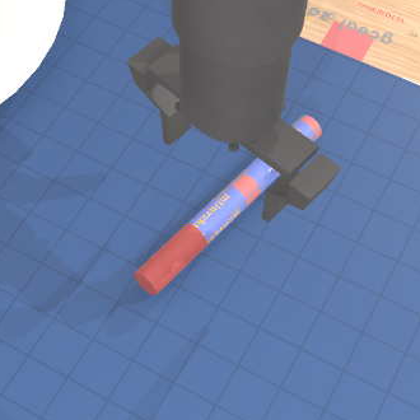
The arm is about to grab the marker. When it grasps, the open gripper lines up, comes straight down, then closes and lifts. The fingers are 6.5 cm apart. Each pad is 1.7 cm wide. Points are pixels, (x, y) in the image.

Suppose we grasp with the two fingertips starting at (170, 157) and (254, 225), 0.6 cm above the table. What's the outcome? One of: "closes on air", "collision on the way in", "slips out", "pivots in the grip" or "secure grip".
secure grip
